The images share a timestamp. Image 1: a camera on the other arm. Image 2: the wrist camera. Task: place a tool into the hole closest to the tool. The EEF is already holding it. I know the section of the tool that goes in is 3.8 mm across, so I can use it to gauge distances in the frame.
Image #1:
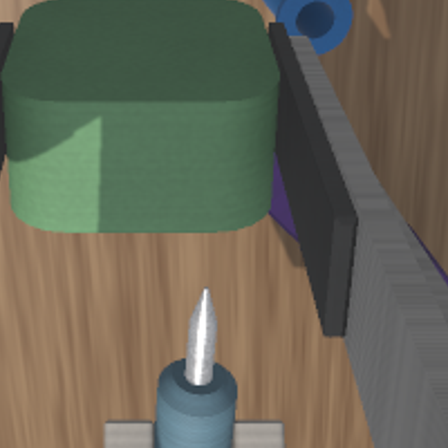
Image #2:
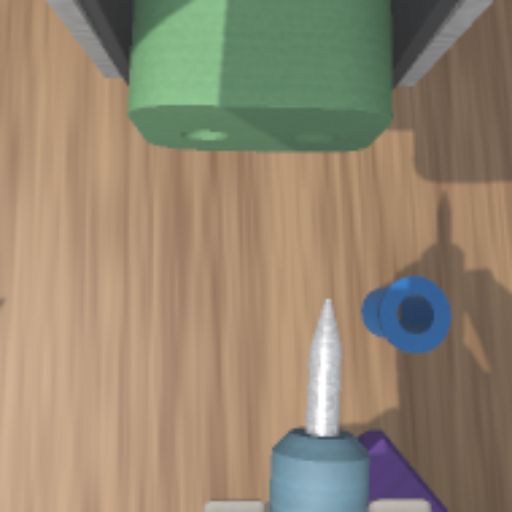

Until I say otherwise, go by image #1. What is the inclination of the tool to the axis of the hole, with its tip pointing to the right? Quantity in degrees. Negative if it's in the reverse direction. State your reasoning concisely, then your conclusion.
Tip at (206, 288)
20 mm back along its center line: (196, 401)
If it were straight, that would be at (202, 401)
The difference has a component of 6.4 px to the left
At about 7.04 px/mm, that's 6.4 / 7.04 = 0.9 mm
Its rear end leans asin(0.9 / 20) = 3° that way, so its tip points to the right
Final answer: 3
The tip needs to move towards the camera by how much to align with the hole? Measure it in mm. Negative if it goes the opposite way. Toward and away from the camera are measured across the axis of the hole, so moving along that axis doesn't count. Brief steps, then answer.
Image #1: tip at (206, 288), hole at (197, 148)
Image #2: tip at (328, 298), hole at (314, 137)
Let g be the gap along the axis, d the offset away from image #1's camera, and s the offset to the right in image #1
s ≈ 1.7 mm
In image #1 it looks 18.5 mm out along the axis: 0.86 g - 0.5 d = 18.5
In image #2 it looks 19.3 mm out along the axis: 0.98 g + 0.17 d = 19.3
Solving: g = 20.1 mm, d = -2.4 mm
Final answer: -2.4
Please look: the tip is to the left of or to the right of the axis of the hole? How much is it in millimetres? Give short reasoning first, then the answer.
Tip at (206, 288), hole at (197, 148)
Gap along the axis ≈ 20.0 mm
Pushed straight in, it lands at (210, 158)
Its miss has a component of 13.8 px to the right
Scale that way ≈ 7.98 px/mm
Offset = 13.8 / 7.98 = 1.7 mm
Final answer: Right, 1.7 mm
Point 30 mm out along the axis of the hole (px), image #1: (192, 334)
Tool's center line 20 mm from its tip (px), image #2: (319, 478)
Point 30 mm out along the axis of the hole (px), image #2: (312, 383)
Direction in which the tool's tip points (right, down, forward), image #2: [0.06, -0.97, 0.22]
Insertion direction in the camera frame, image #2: [0.01, -0.98, 0.21]
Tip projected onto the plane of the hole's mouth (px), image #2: (328, 134)
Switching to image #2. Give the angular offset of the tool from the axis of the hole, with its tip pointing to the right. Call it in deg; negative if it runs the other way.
3
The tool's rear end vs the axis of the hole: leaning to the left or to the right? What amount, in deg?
Left, 3°
